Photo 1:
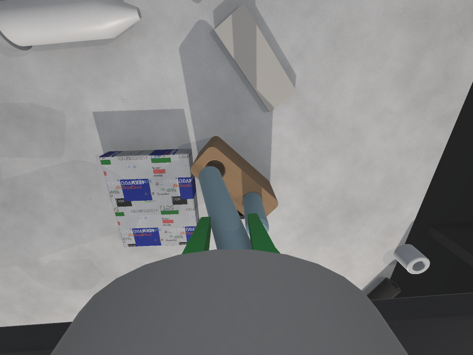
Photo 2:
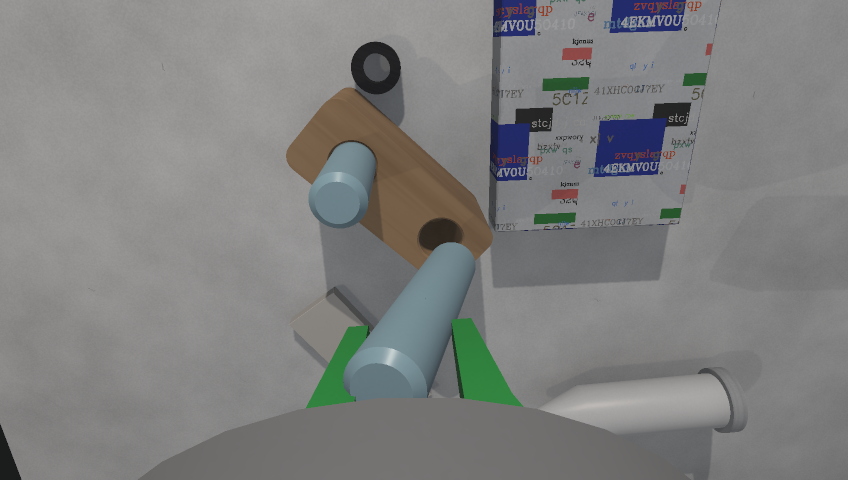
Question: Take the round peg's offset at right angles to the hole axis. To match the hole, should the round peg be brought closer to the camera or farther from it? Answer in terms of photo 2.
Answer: Closer
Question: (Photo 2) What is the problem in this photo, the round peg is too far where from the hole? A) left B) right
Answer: B
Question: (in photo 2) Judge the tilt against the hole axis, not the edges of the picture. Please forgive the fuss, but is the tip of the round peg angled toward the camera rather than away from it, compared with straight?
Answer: No
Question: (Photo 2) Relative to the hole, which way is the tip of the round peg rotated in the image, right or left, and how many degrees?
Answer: Right, 13 degrees
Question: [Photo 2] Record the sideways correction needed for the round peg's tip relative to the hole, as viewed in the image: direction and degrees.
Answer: Left, 13°
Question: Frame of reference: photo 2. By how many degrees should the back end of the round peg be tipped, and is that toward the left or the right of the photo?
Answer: 13°, toward the right.
